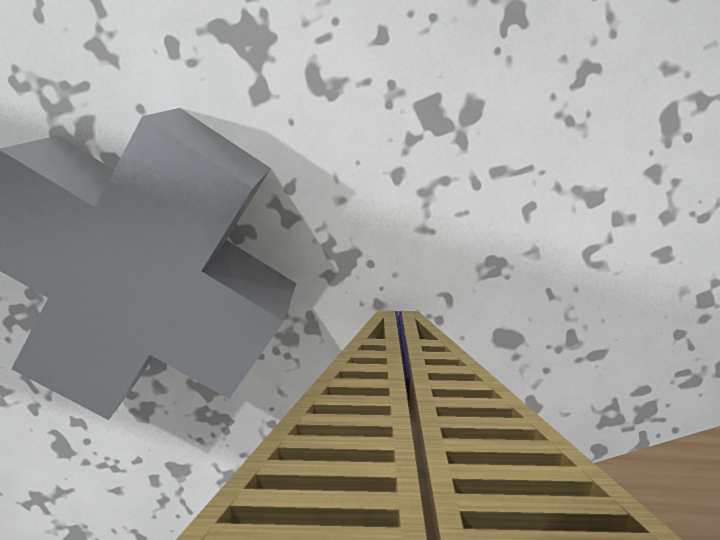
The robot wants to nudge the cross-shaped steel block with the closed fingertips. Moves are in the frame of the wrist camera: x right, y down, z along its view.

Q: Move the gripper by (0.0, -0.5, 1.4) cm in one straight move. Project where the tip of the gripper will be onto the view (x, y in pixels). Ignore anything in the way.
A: (395, 304)

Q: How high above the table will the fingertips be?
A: -1.1 cm

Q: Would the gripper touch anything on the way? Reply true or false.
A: true
